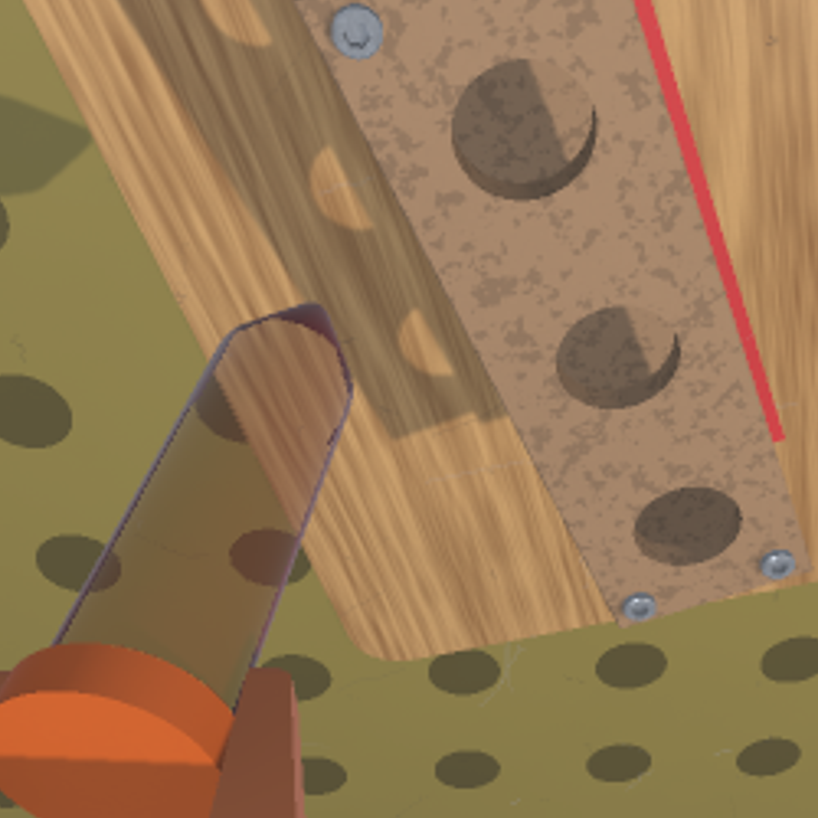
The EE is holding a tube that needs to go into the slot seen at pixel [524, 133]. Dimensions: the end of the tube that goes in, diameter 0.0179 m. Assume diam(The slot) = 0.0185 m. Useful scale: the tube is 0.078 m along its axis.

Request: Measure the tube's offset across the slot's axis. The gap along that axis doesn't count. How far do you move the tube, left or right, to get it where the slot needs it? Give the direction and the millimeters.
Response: 27.2 mm right
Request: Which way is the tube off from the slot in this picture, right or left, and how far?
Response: Left, 27.2 mm
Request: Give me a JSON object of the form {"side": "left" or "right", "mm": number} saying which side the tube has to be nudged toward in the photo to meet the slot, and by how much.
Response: {"side": "right", "mm": 27.2}
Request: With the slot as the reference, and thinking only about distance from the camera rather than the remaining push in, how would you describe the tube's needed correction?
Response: Closer to the camera
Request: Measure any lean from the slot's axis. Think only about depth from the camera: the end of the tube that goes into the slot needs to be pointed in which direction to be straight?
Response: Toward the camera
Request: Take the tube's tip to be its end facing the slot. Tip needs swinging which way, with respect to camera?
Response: Toward the camera.
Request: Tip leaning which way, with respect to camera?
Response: Away from the camera.
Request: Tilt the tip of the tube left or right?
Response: Left
